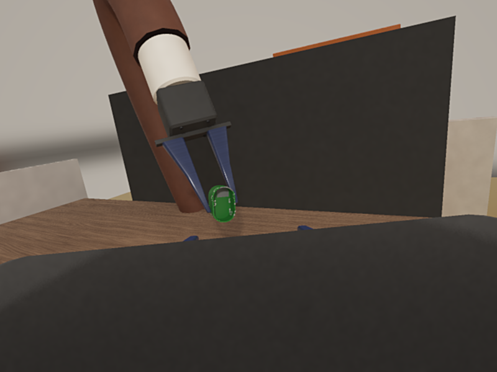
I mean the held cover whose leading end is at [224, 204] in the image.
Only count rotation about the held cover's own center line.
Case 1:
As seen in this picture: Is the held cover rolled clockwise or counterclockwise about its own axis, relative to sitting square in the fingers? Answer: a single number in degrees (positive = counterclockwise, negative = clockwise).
-14
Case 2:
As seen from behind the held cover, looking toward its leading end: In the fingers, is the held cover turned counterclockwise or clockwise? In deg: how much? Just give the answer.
14° counterclockwise
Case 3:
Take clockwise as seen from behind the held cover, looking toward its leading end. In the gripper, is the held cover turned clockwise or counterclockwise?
counterclockwise
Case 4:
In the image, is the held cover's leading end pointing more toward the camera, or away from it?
toward
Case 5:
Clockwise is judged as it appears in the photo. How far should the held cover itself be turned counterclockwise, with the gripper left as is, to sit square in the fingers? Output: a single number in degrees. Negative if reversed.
+14
